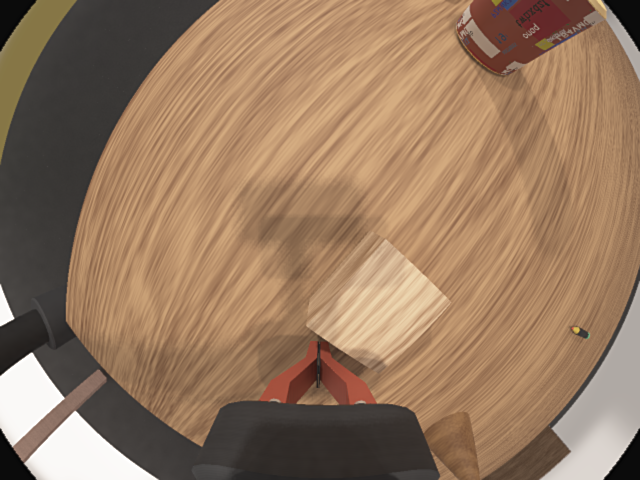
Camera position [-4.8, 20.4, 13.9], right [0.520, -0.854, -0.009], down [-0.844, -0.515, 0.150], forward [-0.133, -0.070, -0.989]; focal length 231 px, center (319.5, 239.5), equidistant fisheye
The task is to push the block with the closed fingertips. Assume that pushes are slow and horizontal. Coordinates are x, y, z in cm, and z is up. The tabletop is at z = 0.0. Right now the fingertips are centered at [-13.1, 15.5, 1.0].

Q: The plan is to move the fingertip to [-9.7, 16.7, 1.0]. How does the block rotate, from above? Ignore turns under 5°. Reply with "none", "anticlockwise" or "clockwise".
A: clockwise
